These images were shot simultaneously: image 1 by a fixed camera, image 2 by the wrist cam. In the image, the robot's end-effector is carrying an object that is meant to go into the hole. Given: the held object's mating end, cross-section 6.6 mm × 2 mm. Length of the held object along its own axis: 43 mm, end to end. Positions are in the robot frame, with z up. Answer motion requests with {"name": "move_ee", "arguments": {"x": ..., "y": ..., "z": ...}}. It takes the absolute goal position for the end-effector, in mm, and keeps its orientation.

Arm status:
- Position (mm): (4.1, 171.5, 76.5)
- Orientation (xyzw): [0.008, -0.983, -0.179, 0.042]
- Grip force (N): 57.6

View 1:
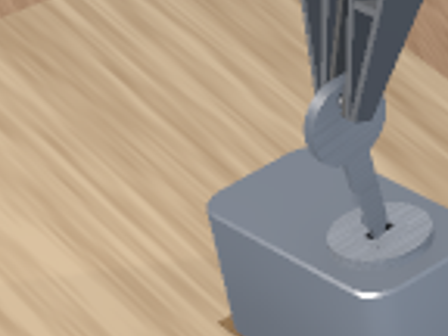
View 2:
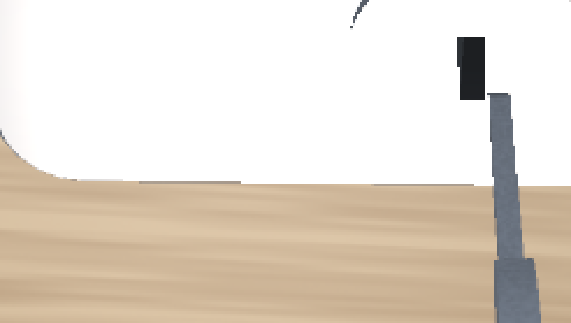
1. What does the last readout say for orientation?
[0.008, -0.983, -0.179, 0.042]
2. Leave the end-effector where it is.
{"name": "move_ee", "arguments": {"x": 4.1, "y": 171.5, "z": 76.5}}
